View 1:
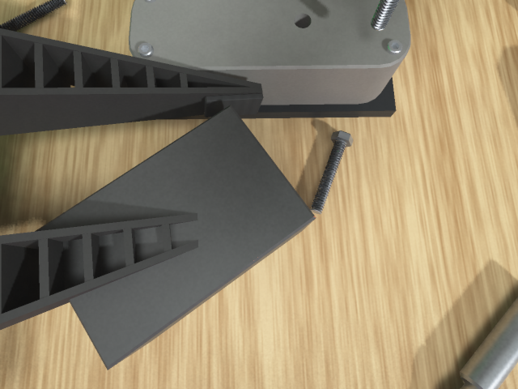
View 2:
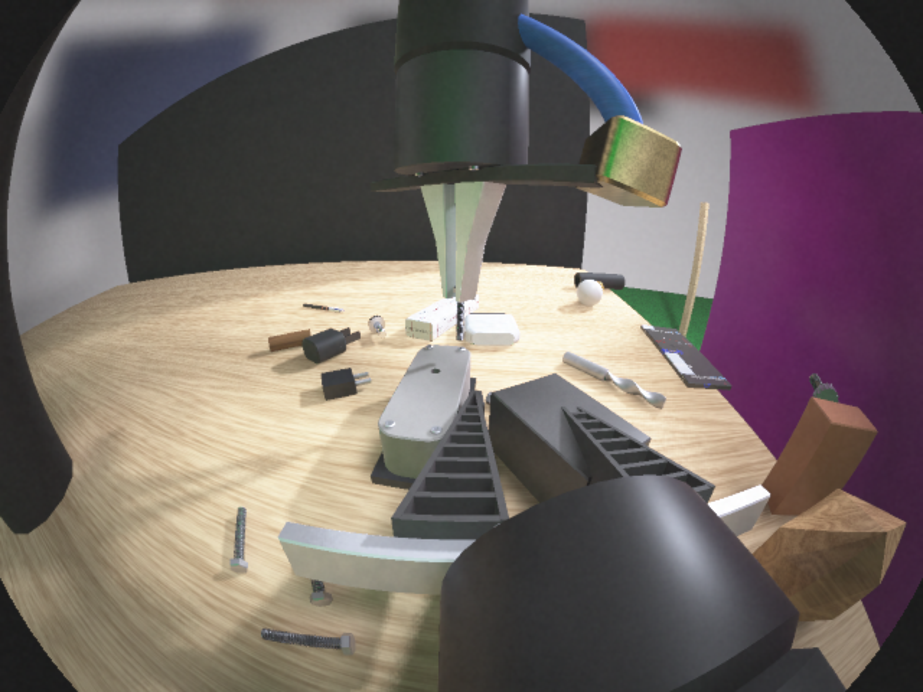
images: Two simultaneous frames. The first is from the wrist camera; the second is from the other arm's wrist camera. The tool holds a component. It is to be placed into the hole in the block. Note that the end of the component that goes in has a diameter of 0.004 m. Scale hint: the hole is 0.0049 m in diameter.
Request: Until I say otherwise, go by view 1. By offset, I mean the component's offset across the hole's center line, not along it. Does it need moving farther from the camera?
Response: Yes.
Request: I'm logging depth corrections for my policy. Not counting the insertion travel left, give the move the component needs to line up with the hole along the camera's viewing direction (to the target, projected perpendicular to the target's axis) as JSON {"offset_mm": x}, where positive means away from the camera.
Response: {"offset_mm": 3.4}
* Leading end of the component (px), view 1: [378, 24]
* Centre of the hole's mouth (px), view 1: [302, 20]
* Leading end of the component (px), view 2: [459, 339]
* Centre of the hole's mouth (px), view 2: [435, 371]
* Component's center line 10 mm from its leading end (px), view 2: [460, 320]
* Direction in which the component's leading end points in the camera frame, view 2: [-0.01, 0.91, 0.42]
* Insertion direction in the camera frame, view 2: [-0.01, 0.91, 0.42]
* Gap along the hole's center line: 9.5 mm
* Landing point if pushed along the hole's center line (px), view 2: [459, 356]
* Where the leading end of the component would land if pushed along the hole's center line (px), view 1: [366, 49]
